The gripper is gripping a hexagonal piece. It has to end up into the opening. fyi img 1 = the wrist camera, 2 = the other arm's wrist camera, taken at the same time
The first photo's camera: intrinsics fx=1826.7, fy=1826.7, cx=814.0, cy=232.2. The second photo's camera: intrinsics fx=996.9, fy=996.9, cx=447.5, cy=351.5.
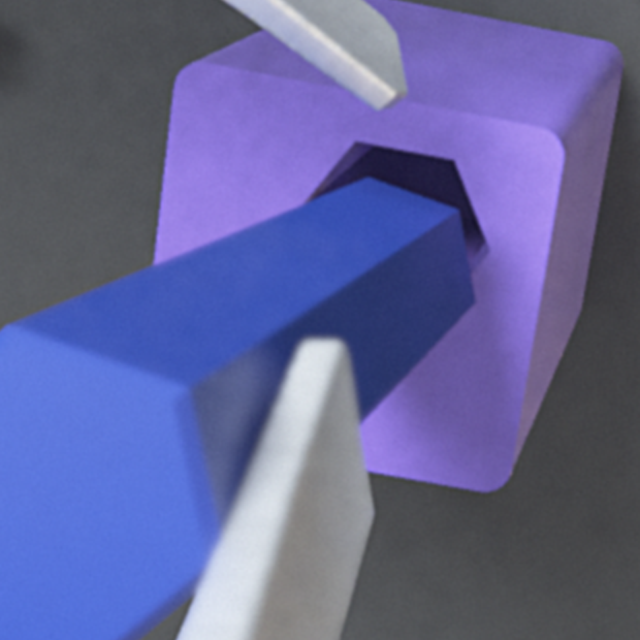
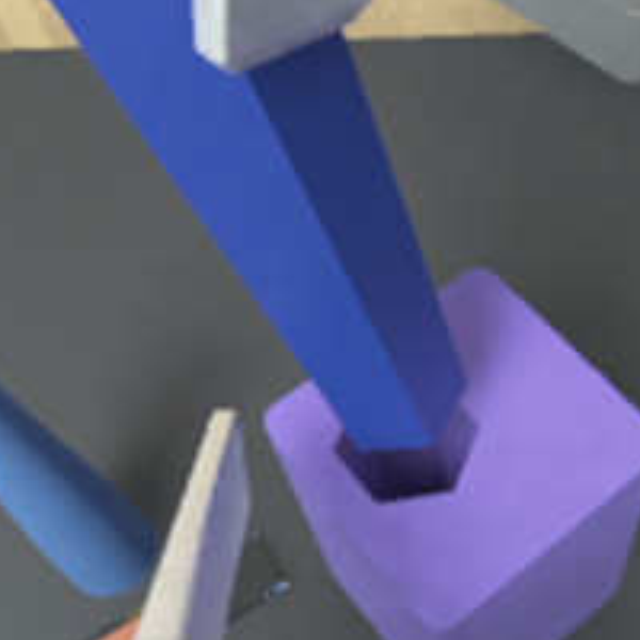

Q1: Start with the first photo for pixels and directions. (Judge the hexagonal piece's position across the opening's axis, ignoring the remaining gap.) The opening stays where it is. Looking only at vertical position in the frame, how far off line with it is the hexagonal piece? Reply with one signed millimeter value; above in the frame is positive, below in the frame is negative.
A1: -1.7 mm
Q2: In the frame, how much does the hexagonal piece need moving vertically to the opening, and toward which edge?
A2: 1.7 mm, toward the top edge
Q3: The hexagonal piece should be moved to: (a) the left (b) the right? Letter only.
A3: a
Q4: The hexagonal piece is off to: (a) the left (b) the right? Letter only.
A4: b
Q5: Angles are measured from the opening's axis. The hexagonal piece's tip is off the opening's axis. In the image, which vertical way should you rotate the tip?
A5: Up
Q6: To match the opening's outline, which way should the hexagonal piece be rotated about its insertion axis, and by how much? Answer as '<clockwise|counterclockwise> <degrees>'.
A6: counterclockwise 9.4
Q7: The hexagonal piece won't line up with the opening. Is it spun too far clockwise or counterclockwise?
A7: It's spun 9.4° too far clockwise.
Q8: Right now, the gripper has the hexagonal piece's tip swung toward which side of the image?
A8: Left
